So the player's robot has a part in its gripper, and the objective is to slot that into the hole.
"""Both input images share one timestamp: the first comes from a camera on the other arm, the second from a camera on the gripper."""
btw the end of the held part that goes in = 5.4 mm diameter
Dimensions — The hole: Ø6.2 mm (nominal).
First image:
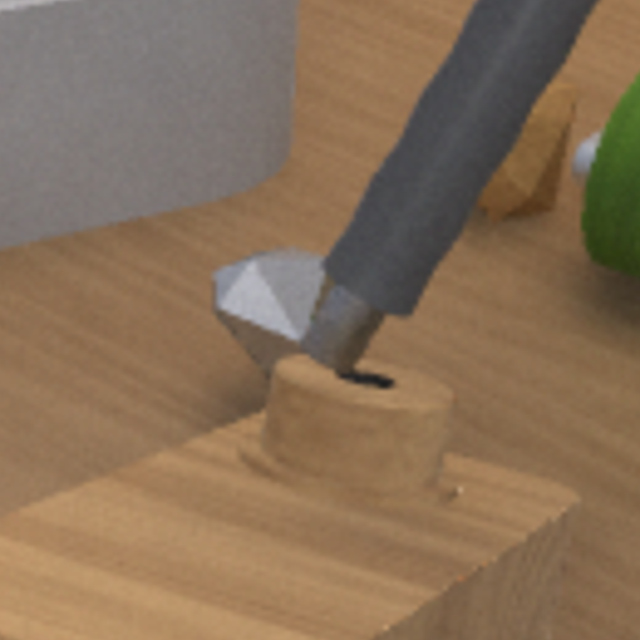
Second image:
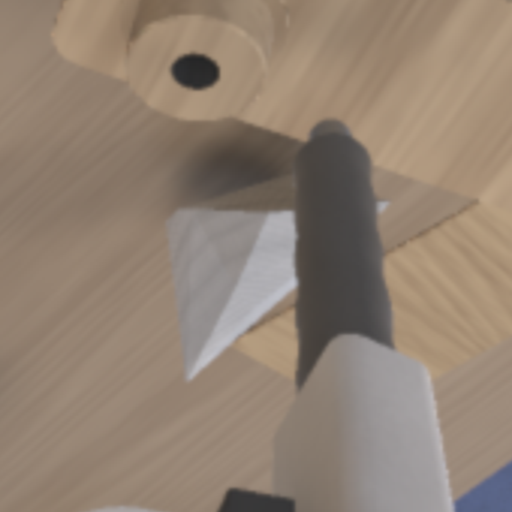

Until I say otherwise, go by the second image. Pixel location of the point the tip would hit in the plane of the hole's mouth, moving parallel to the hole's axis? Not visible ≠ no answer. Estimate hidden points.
(331, 107)
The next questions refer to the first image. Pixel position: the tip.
(325, 358)
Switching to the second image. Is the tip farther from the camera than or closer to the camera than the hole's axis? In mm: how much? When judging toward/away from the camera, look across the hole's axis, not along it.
3.8 mm farther
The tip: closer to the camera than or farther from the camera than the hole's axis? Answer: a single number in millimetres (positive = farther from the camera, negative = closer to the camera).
3.8
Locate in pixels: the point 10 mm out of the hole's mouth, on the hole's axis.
(183, 134)
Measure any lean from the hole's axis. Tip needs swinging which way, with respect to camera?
Toward the camera.
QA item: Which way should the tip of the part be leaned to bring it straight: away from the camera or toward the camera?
The tip should be leaned 20° toward the camera.
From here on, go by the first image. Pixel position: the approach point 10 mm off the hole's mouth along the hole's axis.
(385, 277)
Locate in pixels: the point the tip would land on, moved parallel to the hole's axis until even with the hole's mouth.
(315, 412)
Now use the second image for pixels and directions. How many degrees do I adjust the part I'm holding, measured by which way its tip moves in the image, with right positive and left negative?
2°
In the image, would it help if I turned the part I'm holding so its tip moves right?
Yes
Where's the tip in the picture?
(329, 138)
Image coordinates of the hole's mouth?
(195, 71)
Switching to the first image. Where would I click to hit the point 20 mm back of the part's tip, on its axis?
(440, 166)
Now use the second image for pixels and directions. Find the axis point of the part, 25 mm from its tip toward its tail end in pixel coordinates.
(339, 261)
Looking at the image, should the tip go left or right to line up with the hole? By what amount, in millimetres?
17.3 mm left
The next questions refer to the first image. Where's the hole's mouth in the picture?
(366, 378)
